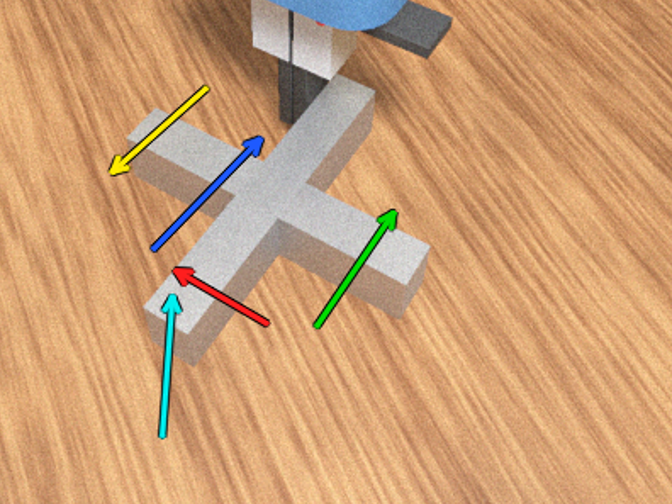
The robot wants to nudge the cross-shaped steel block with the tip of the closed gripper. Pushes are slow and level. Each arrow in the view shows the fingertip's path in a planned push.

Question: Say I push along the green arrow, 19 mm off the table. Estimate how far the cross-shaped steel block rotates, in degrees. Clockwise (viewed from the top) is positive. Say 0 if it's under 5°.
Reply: -30
